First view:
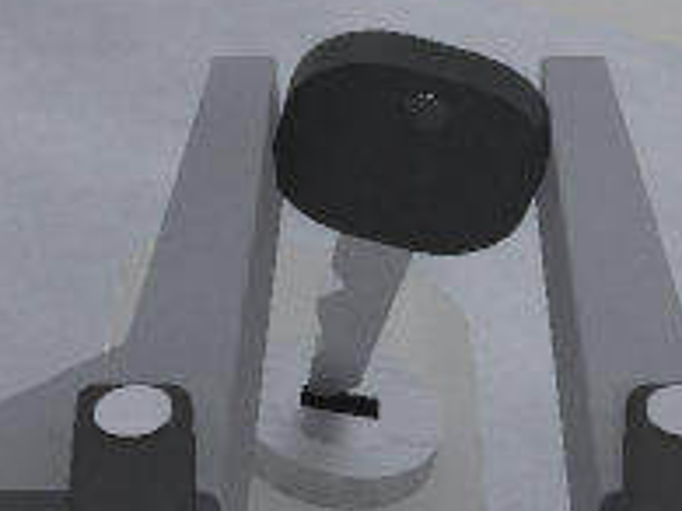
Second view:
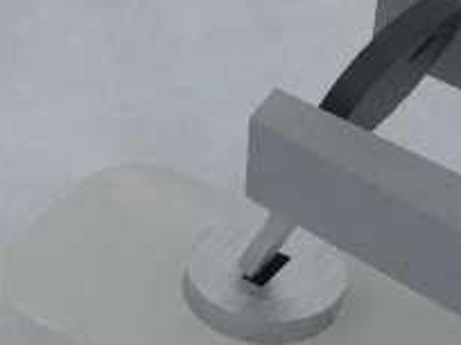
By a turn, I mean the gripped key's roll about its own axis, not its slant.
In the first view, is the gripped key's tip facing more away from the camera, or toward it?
Away

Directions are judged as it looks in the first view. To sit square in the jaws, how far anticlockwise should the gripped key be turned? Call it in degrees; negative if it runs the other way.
8

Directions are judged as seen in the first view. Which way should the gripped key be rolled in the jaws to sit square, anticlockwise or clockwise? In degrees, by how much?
8° anticlockwise

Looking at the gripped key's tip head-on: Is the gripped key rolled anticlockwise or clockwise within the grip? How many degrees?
8° anticlockwise
